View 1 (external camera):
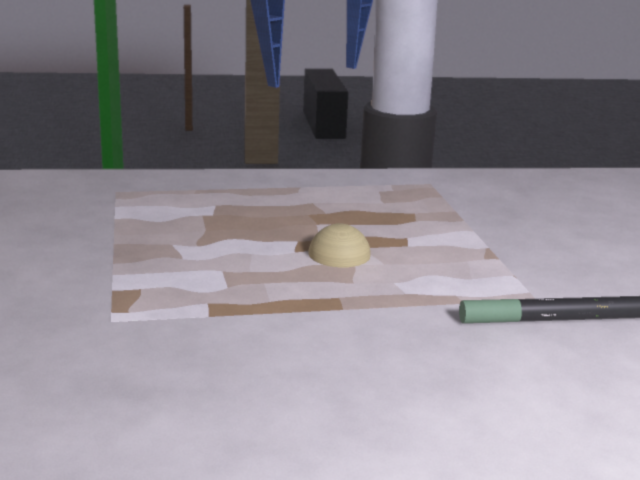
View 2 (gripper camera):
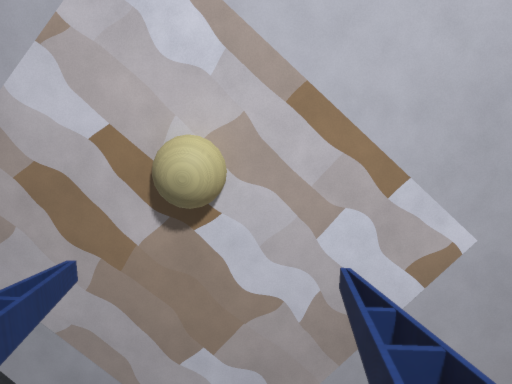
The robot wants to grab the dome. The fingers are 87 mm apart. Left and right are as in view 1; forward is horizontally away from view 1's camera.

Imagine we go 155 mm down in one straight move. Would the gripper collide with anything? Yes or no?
Yes
